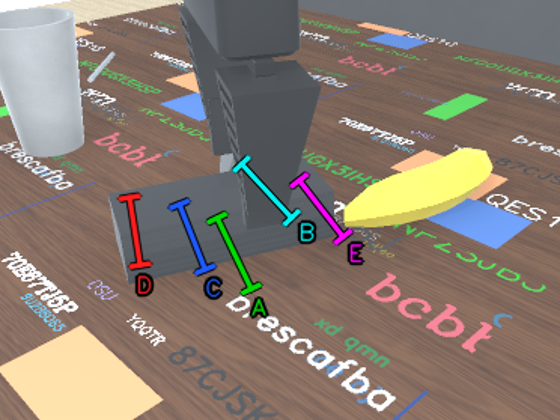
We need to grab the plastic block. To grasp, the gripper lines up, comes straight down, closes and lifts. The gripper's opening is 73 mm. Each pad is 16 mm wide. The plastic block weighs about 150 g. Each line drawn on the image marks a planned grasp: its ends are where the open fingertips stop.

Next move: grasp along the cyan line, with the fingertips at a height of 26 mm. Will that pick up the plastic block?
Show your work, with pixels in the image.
Open fingertips: [241, 164] and [291, 217]
Way in: clear.
The fingers overlap it by 4 mm from their tips.
Width at the pads: 47 mm
Once gripped, the pads press on it head-on.
Weight: about 150 g
Center of mass: [223, 215], 26 mm horizontally from the middle of where it's gripped
The pads can hold that.
Answer: Yes
